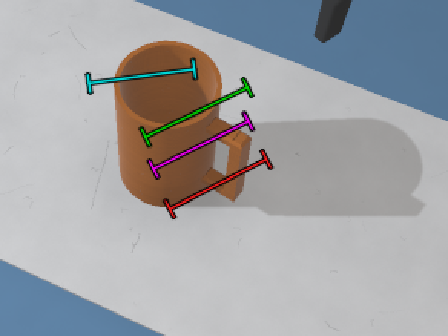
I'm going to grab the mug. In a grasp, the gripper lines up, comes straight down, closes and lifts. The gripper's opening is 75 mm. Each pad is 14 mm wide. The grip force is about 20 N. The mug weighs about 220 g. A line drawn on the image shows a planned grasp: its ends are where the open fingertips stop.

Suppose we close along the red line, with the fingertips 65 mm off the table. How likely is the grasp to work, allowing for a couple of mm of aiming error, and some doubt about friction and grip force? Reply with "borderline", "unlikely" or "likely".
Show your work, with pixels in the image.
Open fingertips: (169, 209) and (266, 159)
Way in: clear.
The fingers overlap it by 25 mm from their tips.
They only catch its edge, so the first finger pushes it aside.
Answer: unlikely
